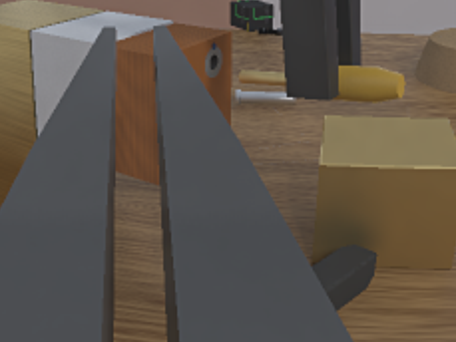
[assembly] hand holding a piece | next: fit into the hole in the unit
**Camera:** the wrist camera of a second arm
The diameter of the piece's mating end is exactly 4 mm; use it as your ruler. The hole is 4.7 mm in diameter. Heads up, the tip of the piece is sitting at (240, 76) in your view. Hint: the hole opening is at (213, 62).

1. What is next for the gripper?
Swing the piece's rear end 5° toward the bottom of the picture, pivoting on its tip. Shift the piece 2.8 mm toward the top of the picture and 1.1 mm toward the viewer. Then push it straight in.

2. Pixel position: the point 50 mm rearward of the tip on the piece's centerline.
(397, 86)

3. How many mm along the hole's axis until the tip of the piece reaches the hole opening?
9.8 mm

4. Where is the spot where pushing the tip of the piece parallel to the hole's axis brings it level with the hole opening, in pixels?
(213, 71)

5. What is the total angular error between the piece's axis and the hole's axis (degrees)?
6°
